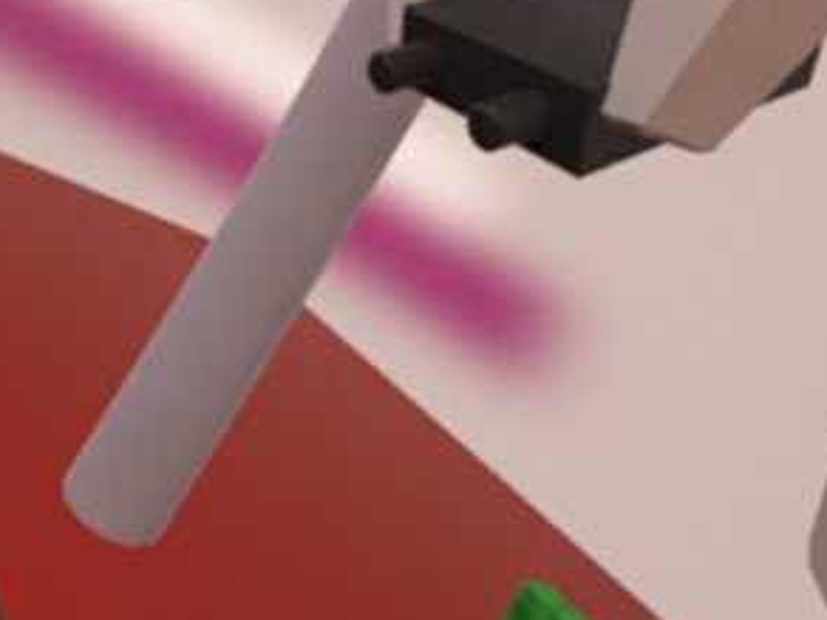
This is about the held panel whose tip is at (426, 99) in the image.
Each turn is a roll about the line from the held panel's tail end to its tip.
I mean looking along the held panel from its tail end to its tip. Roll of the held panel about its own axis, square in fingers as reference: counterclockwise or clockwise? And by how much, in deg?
7.2° counterclockwise
